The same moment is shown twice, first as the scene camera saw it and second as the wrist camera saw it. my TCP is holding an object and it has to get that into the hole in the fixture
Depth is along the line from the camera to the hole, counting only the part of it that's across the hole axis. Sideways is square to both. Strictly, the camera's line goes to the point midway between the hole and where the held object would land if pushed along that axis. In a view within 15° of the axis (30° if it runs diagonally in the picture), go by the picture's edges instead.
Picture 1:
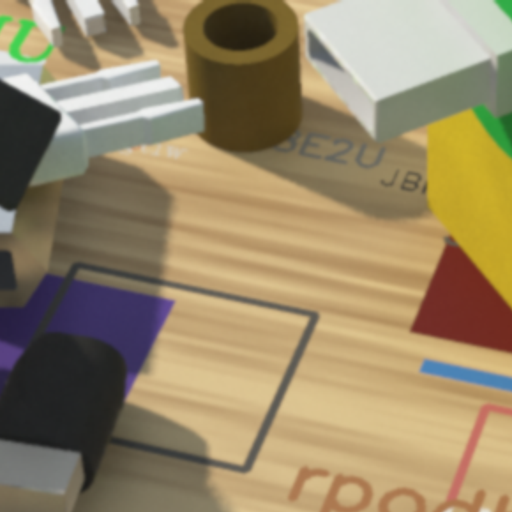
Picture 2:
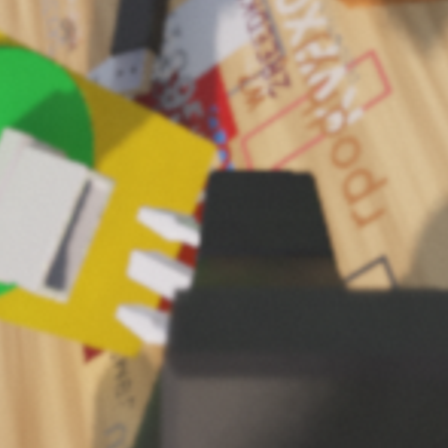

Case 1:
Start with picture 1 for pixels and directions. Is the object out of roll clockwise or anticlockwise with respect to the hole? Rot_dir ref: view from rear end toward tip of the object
Anticlockwise

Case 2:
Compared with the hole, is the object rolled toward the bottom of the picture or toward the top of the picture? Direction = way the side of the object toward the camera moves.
Up

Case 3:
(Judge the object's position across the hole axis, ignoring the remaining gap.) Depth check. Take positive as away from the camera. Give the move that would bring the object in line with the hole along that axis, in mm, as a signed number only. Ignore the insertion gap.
+6.0

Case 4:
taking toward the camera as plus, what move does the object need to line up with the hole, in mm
-6.0 mm

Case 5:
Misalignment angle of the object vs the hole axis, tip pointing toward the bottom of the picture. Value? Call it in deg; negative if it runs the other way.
7

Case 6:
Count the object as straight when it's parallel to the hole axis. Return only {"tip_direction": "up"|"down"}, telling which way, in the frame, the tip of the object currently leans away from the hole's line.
{"tip_direction": "down"}

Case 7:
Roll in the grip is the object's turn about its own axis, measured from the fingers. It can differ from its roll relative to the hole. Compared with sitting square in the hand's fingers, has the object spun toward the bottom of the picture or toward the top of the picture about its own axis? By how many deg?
Down, 15°

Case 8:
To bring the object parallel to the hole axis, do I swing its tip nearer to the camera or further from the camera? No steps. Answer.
Nearer

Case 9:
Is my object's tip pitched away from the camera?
Yes.
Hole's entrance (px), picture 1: (339, 78)
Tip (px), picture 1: (179, 95)
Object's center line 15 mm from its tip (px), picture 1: (88, 115)
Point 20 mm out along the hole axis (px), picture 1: (227, 120)
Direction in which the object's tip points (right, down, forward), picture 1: [0.89, -0.25, 0.37]
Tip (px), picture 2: (140, 262)
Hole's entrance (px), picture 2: (76, 234)
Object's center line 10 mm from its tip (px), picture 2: (174, 279)
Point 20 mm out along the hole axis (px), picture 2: (143, 263)
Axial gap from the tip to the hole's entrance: 27.9 mm
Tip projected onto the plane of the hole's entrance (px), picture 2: (45, 221)
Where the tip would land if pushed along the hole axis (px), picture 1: (338, 37)

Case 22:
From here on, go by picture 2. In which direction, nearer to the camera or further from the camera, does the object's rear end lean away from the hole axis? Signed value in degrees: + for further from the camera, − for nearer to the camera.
-7

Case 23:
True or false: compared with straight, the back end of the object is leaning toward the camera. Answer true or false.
true
